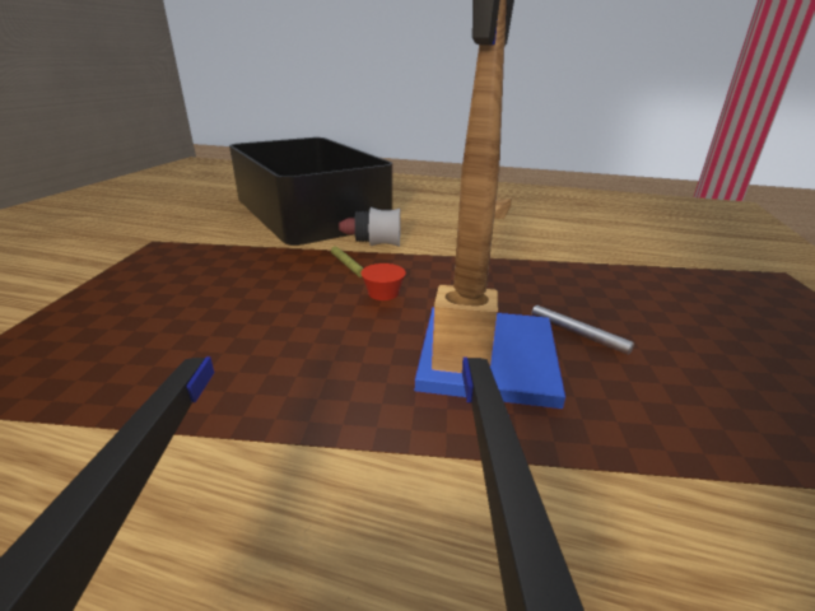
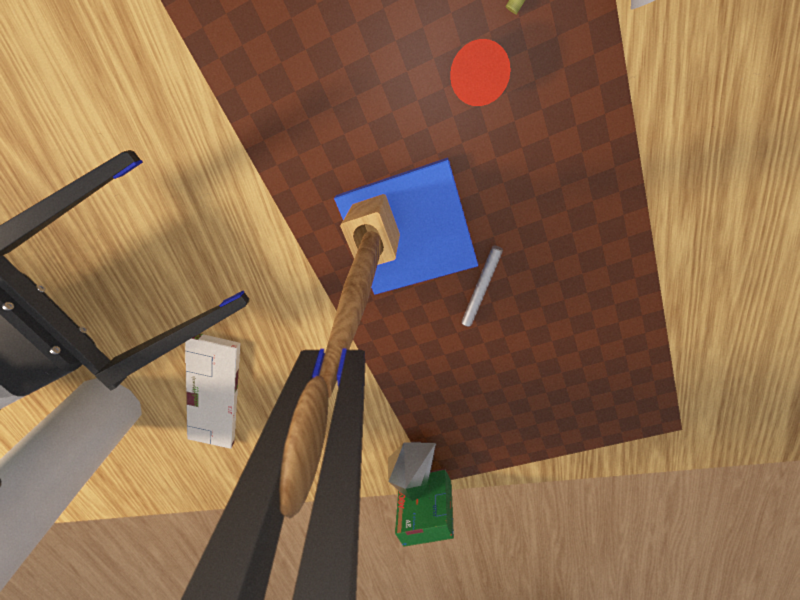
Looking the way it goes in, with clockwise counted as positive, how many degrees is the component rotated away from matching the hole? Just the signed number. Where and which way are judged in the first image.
+19

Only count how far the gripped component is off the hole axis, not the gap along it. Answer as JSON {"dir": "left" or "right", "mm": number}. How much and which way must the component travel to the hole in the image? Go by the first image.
{"dir": "left", "mm": 1}

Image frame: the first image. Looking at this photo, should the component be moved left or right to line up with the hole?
It should be moved left.

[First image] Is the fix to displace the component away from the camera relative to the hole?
No
